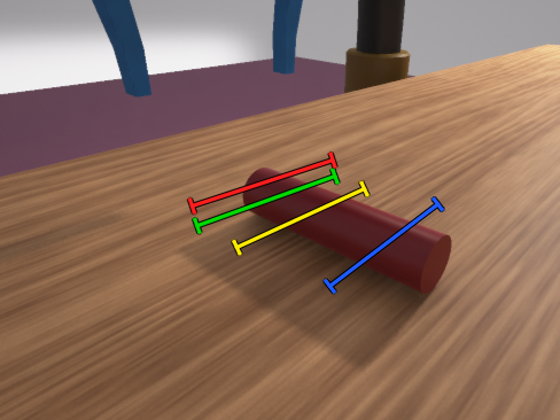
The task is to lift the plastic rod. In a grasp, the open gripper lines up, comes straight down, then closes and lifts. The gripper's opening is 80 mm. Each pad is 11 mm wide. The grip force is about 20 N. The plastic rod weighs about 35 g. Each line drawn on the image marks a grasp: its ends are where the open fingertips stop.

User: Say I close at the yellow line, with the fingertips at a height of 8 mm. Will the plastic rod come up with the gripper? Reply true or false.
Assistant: true
